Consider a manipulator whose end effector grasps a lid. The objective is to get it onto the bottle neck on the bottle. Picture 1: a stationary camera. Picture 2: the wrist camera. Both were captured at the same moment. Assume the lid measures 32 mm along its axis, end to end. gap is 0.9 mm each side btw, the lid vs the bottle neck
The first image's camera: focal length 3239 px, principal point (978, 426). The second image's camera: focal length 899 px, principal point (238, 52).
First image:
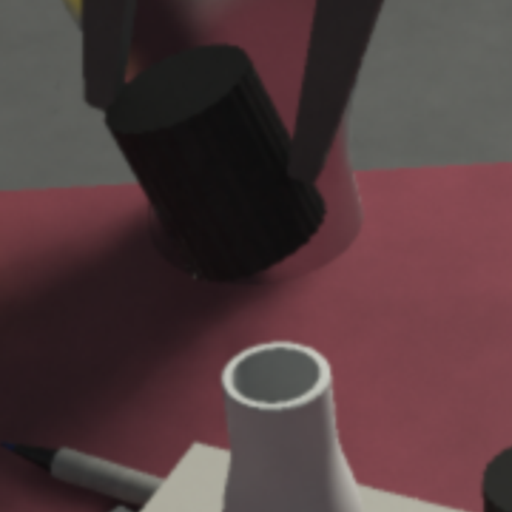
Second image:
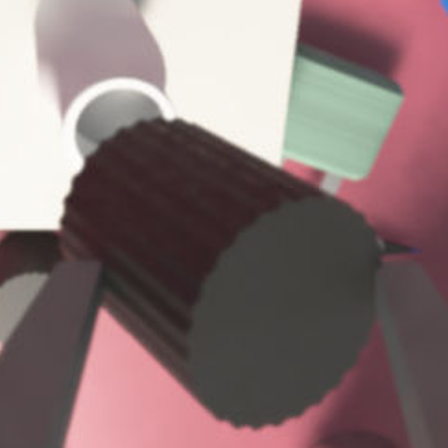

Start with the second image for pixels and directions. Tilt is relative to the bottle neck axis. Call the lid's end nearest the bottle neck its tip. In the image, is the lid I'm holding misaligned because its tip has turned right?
No
